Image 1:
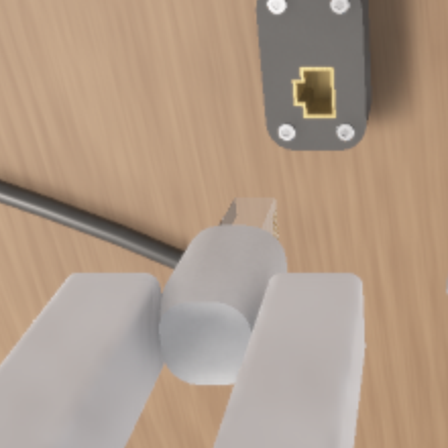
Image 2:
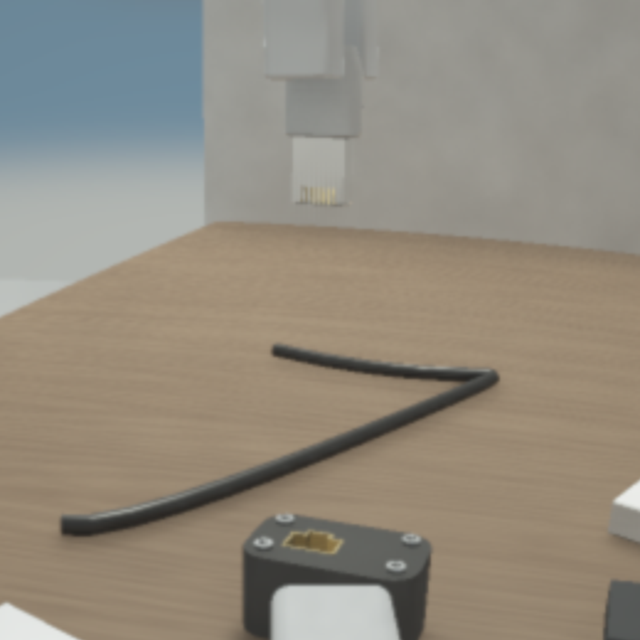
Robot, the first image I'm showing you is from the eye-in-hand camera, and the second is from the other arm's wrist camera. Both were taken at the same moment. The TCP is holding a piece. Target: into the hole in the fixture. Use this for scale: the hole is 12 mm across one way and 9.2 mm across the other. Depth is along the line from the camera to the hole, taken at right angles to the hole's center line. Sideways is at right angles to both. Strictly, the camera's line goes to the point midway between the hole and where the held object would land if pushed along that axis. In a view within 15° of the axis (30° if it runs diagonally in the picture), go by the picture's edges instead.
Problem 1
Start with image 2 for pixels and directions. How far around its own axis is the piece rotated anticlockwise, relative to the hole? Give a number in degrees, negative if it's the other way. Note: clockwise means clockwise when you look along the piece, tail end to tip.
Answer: 0

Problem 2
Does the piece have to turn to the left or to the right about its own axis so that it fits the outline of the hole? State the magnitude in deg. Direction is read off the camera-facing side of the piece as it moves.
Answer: 0 degrees

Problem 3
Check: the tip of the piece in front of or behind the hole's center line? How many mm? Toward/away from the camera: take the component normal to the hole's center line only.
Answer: 0 mm
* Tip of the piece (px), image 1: [258, 228]
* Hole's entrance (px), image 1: [318, 92]
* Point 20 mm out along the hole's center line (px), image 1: [307, 116]
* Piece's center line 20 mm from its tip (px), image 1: [232, 287]
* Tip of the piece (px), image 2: [321, 203]
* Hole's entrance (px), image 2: [312, 542]
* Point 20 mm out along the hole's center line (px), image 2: [315, 466]
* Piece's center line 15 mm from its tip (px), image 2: [323, 135]
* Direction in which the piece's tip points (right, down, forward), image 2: [-0.01, 0.91, 0.42]
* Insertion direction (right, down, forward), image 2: [-0.01, 0.91, 0.42]
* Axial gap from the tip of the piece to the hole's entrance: 82 mm
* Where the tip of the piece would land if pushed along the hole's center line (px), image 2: [312, 543]
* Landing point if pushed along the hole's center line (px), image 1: [318, 92]
